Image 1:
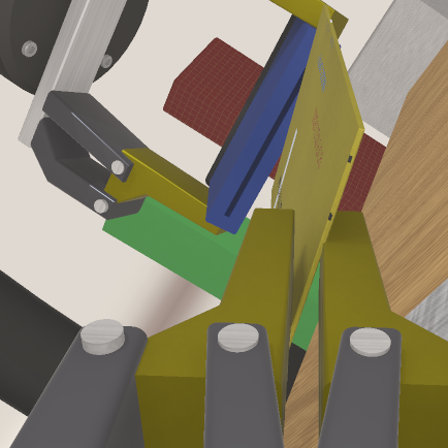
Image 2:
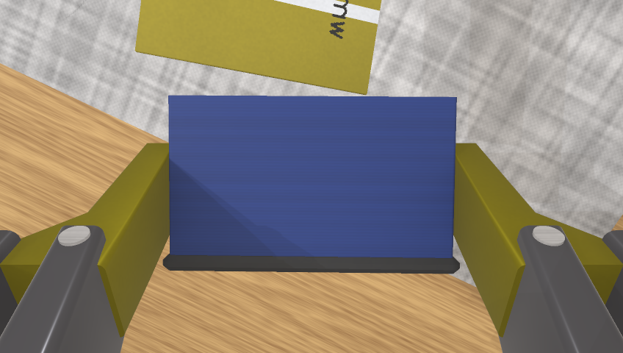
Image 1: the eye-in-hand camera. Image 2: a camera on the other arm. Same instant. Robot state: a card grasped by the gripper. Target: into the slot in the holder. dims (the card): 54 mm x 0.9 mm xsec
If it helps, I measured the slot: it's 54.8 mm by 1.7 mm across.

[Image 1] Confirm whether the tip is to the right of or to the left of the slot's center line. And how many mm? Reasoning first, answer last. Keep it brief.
Tip at x=297, y=104, slot at x=270, y=137
Gap along the axis ≈ 5.6 mm
Pushed straight in, it lands at x=295, y=100
Its miss has a component of 25.8 px to the right
Scale that way ≈ 3.52 px/mm
Offset = 25.8 / 3.52 = 7.3 mm
Answer: Right, 7.3 mm
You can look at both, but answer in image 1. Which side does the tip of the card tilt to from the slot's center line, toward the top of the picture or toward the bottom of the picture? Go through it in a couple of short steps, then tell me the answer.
Tip at x=297, y=104
50 mm back along its center line: x=302, y=185
If it were straight, that would be at x=319, y=156
The difference has a component of 28.8 px toward the bottom of the picture
At about 4.7 px/mm, that's 28.8 / 4.7 = 6.1 mm
Its back end leans asin(6.1 / 50) = 7° that way, so its tip points toward the top of the picture
Answer: Up
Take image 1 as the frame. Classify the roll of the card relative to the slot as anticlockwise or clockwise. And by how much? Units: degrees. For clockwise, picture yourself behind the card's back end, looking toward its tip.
Anticlockwise, 15 deg
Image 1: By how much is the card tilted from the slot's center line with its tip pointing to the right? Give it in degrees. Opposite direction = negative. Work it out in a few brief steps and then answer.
Tip at x=297, y=104
50 mm back along its center line: x=302, y=185
If it were straight, that would be at x=319, y=156
The difference has a component of 16.7 px to the left
At about 4.88 px/mm, that's 16.7 / 4.88 = 3.4 mm
Its back end leans asin(3.4 / 50) = 4° that way, so its tip points to the right
Answer: 4
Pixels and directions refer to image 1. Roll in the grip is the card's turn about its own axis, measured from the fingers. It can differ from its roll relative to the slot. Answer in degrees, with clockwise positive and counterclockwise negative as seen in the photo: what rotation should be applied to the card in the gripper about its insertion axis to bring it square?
-14°
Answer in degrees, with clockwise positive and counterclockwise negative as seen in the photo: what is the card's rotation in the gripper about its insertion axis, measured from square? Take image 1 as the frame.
+14°
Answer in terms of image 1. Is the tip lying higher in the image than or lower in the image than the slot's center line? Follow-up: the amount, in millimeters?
Higher, 10.4 mm
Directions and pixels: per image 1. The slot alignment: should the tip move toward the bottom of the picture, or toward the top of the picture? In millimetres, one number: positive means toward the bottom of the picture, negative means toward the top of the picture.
10.4
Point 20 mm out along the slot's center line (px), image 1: x=274, y=157
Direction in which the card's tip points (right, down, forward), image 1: [-0.03, -0.52, 0.85]
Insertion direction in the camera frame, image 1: [-0.10, -0.41, 0.90]
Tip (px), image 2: x=257, y=74
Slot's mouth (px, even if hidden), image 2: x=312, y=98
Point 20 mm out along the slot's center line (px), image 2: x=312, y=10
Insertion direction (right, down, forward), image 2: [-0.01, 1.00, 0.06]
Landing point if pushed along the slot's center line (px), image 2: x=257, y=99
